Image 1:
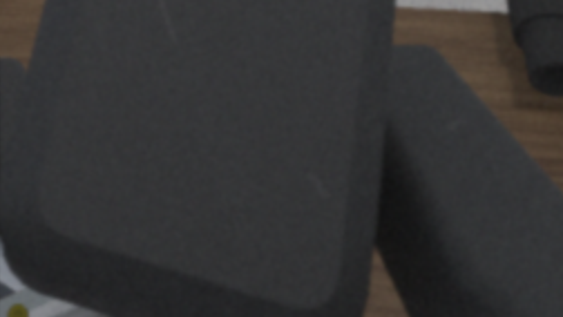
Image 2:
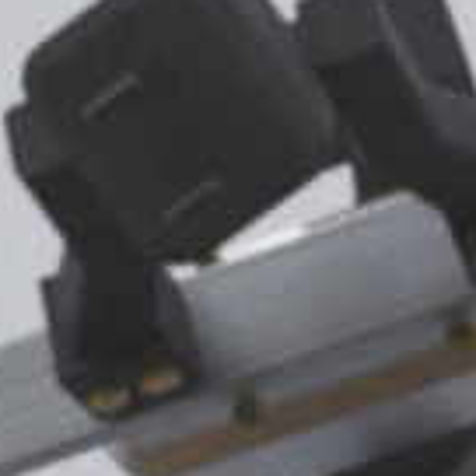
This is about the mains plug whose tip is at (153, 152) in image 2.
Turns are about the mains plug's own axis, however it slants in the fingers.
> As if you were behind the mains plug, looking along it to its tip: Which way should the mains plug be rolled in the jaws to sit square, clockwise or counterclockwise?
counterclockwise
